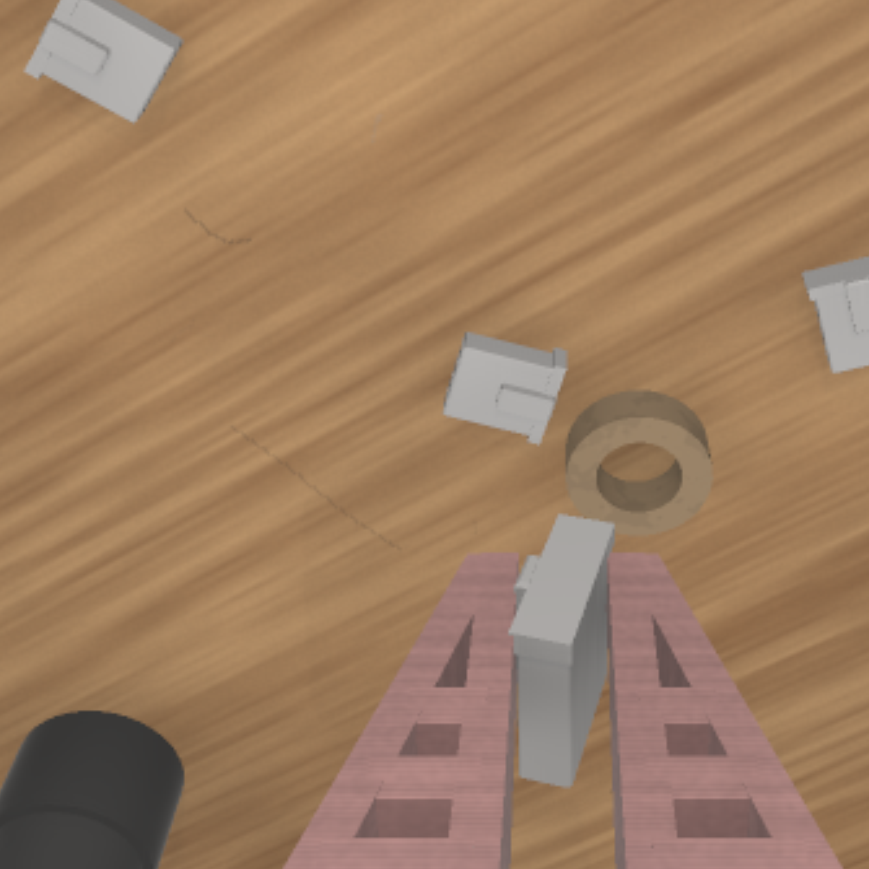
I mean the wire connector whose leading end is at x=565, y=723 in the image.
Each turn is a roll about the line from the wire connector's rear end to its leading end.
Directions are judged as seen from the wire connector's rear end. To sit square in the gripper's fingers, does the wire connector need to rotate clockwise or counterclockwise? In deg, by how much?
15° counterclockwise
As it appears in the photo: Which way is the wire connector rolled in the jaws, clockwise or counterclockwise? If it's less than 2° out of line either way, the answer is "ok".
Clockwise
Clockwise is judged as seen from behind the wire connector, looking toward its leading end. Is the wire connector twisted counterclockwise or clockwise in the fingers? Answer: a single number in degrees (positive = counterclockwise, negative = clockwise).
-15
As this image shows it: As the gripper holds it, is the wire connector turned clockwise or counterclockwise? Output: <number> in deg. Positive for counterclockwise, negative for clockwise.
-15
